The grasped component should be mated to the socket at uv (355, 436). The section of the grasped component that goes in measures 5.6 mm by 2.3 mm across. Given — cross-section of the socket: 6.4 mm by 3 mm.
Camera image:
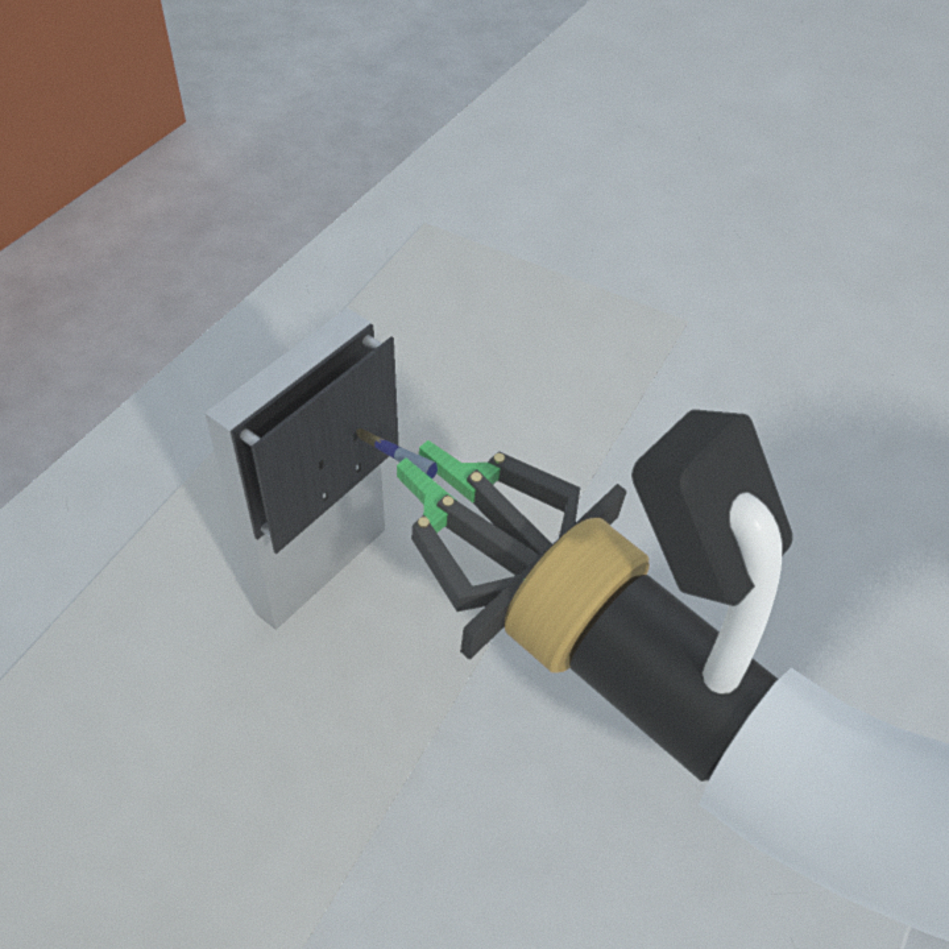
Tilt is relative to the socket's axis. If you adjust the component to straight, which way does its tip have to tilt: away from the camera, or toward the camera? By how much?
Toward the camera, 5.1 degrees
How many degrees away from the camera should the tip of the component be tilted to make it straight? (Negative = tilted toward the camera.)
-5.1°
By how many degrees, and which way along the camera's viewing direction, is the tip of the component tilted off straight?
5.1° away from the camera
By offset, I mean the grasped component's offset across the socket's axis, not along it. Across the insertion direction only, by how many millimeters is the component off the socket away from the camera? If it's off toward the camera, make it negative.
-21 mm
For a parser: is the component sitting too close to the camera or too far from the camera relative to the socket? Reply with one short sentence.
It is too close to the camera.
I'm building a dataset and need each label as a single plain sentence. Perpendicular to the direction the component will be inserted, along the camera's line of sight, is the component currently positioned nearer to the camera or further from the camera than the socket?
It is positioned nearer to the camera.
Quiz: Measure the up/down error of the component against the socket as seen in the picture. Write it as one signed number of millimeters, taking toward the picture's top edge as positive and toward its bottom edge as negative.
+2 mm
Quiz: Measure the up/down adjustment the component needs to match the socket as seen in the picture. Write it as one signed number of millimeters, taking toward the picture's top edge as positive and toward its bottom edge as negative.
-2 mm
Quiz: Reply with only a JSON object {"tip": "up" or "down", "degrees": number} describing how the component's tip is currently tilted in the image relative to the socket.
{"tip": "down", "degrees": 5.1}
